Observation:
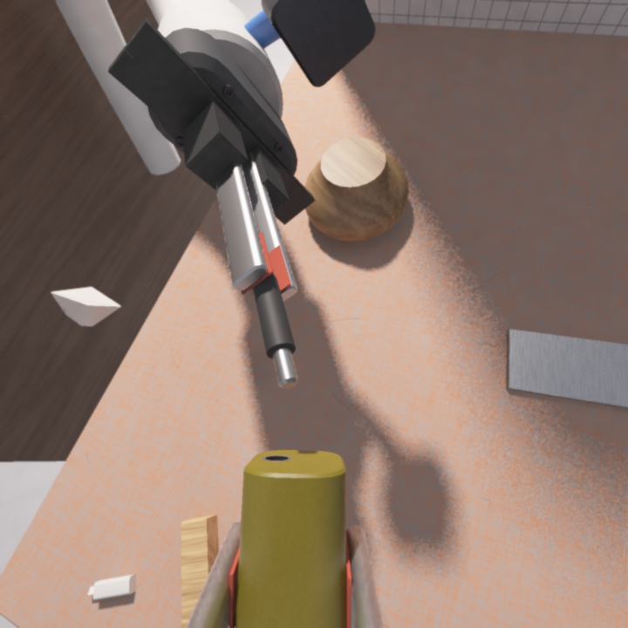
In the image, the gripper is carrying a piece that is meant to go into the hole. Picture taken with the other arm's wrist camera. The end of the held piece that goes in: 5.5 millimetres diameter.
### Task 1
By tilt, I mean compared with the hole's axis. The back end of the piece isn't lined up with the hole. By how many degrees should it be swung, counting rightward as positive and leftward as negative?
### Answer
+14°
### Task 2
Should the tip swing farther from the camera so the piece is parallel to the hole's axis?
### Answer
yes
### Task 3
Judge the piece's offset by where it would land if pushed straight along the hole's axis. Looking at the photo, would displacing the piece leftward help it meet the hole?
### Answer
Yes
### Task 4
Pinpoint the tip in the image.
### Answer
[289, 385]
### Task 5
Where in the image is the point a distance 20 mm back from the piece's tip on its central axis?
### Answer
[275, 326]
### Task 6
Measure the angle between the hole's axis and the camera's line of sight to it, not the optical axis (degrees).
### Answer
79
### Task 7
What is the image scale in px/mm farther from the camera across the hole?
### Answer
0.8
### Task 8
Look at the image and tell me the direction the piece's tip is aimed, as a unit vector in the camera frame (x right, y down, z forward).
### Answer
[0.25, 0.78, -0.57]
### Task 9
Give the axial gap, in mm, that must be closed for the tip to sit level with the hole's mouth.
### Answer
19.1 mm
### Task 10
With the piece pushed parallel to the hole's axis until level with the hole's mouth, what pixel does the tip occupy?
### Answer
[287, 460]
